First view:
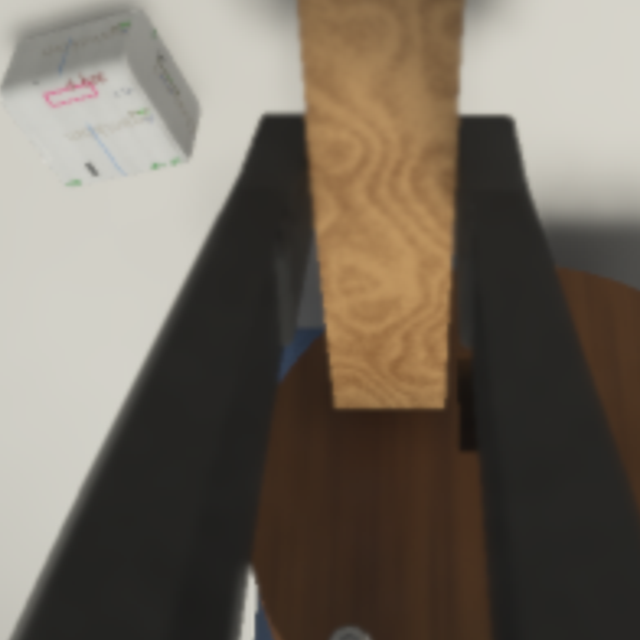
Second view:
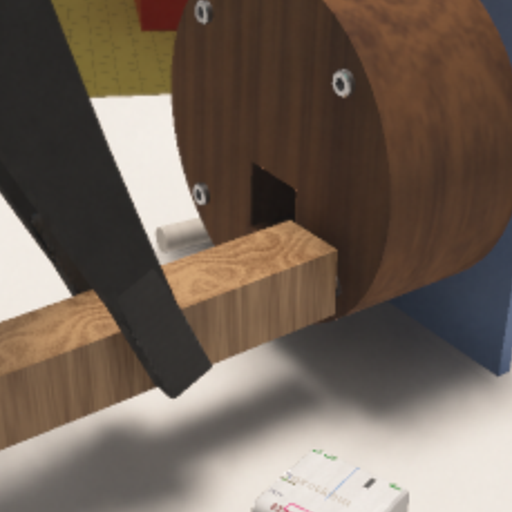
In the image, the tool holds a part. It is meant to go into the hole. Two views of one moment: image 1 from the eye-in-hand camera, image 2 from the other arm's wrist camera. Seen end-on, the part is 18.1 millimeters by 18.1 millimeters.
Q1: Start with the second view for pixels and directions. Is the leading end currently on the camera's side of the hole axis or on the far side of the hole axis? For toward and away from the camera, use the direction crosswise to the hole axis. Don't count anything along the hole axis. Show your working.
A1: The second view: leading end at [312, 267], hole at [271, 209]
The first view: leading end at [390, 362], hole at [512, 403]
Let g be the gap along the axis, d the offset away from the second view's camera, and s the offset downward in the second view
s ≈ 16.9 mm
In the second view it looks -5.4 mm out along the axis: 0.85 g + 0.52 d - 0.02 s = -5.4
In the first view it looks -21.7 mm across the axis (right is positive): 0.68 d - 0.73 s = -21.7
Solving: g = 2.5 mm, d = -13.8 mm
Answer: Camera's side
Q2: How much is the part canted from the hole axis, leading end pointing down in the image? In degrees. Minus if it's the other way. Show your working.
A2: Leading end at [312, 267]
50 mm back along its center line: [137, 333]
If it were straight, that would be at [134, 327]
The difference has a component of 7.1 px down in the image
At about 4.47 px/mm, that's 7.1 / 4.47 = 1.6 mm
Its rear end leans asin(1.6 / 50) = 2° that way, so its leading end points up in the image
Answer: -2
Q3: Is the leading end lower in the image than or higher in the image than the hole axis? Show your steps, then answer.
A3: Leading end at [312, 267], hole at [271, 209]
Gap along the axis ≈ 2.5 mm
Pushed straight in, it lands at [320, 264]
Its miss has a component of 67.4 px down in the image
Scale that way ≈ 3.99 px/mm
Offset = 67.4 / 3.99 = 16.9 mm
Answer: Lower
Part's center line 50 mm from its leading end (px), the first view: [385, 161]
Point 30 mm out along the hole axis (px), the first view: [532, 303]
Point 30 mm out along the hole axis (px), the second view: [171, 239]
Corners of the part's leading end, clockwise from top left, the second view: [290, 220], [337, 249], [334, 314], [289, 282]
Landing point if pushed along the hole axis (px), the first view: [390, 370]
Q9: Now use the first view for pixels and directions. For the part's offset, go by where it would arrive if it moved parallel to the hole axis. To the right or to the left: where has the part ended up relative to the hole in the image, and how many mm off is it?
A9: To the left, 21.4 mm
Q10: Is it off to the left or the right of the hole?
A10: left
